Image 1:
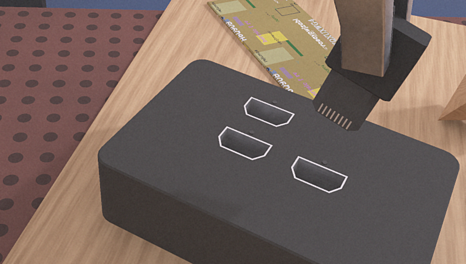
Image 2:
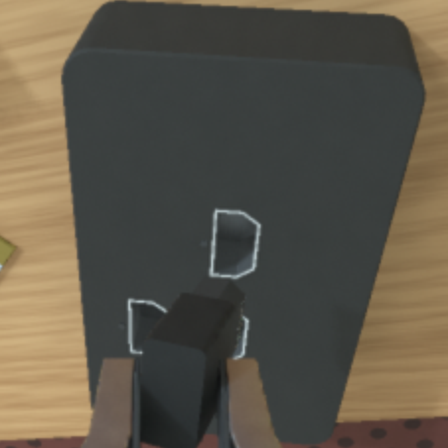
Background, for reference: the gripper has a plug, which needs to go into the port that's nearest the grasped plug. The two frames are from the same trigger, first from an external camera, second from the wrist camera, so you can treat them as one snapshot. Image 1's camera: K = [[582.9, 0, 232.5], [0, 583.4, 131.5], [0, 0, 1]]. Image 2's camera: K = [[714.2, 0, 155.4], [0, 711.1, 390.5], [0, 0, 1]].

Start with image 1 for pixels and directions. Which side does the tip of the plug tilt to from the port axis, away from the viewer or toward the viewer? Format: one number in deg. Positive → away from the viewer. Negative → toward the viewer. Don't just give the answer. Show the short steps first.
If it were straight, the plug would be seen about 52° from end-on
It's seen about 62° from end-on
Its back end leans 62 - 52 = 10° away from the viewer, so its tip points toward the viewer
Answer: -10
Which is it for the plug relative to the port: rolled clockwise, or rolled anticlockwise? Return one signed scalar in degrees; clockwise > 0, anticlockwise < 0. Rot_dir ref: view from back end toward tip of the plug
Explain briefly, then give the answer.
Across its tip, its midline runs from (312,101) to (358,129)
Matched to the port, that would run from (312,101) to (358,129)
So it's rolled about 0°
Answer: 0
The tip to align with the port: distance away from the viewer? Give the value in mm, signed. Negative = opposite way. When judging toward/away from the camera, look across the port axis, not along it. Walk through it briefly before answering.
Image 1: tip at (335,115), port at (317,175)
Image 2: tip at (221,315), port at (234,245)
Let g be the gap along the axis, d the offset away from image 1's camera, and s the offset to the right in image 1
s ≈ 0.4 mm
In image 1 it looks 22.0 mm out along the axis: 0.72 g + 0.7 d = 22.0
In image 2 it looks -1.0 mm across the axis (right is positive): -0.98 d - 0.19 s = -1.0
Solving: g = 29.6 mm, d = 0.9 mm
Answer: -0.9
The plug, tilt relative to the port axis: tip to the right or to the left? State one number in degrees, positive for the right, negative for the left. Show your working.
Tip at (335,115)
30 mm back along its center line: (380,45)
If it were straight, that would be at (355,43)
The difference has a component of 24.5 px to the right
At about 3.19 px/mm, that's 24.5 / 3.19 = 7.7 mm
Its back end leans asin(7.7 / 30) = 15° that way, so its tip points to the left
Answer: -15
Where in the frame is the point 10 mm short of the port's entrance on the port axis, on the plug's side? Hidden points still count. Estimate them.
(322,157)
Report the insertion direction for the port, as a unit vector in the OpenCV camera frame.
[-0.10, 0.74, 0.67]
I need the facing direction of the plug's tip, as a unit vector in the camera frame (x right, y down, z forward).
[-0.38, 0.73, 0.57]
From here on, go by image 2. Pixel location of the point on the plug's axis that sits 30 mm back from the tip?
(184,375)
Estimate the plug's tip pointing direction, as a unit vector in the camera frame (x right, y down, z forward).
[0.33, -0.50, 0.80]
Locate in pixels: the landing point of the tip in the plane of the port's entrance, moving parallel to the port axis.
(231,244)
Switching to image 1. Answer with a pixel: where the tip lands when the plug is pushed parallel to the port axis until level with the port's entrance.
(318,174)
